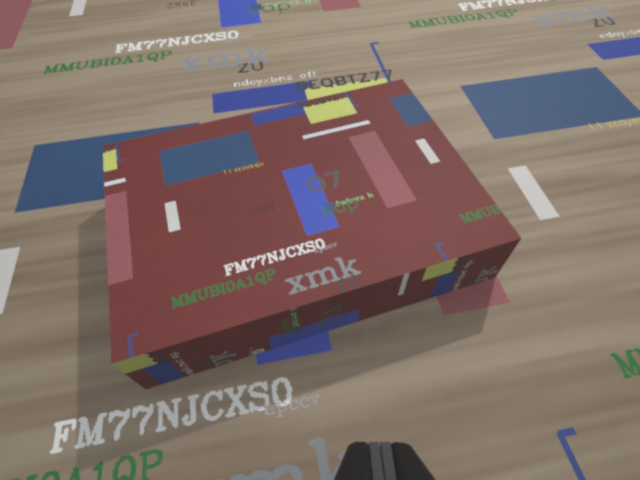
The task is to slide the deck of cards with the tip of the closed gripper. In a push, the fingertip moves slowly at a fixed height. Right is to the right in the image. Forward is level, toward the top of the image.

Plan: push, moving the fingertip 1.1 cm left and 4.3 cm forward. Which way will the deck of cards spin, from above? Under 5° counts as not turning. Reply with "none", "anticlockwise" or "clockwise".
none

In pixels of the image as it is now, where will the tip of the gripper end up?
(323, 267)
